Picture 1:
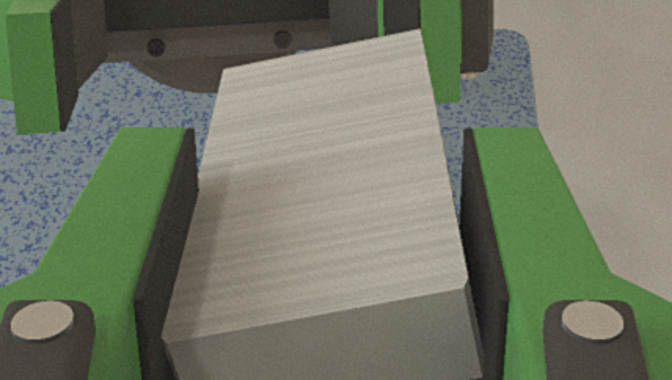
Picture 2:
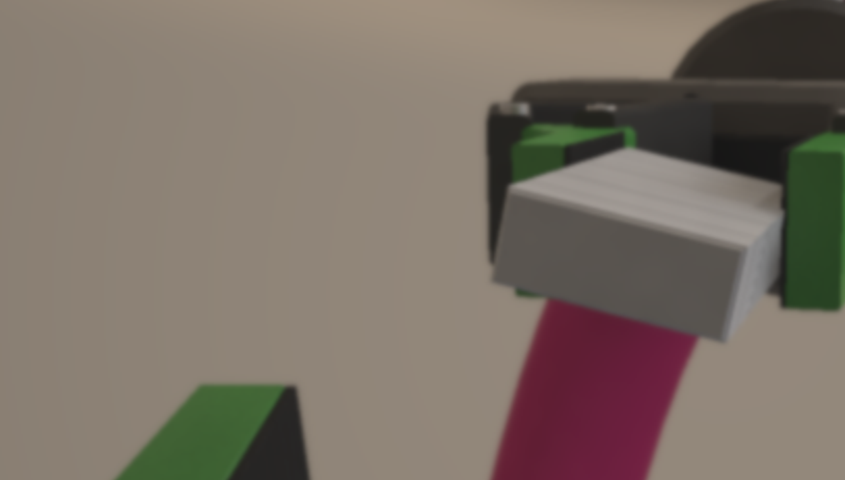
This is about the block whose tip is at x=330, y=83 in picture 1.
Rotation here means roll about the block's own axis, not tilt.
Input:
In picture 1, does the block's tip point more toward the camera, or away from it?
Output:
away

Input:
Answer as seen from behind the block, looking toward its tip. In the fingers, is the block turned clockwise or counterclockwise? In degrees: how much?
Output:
counterclockwise, 12 deg
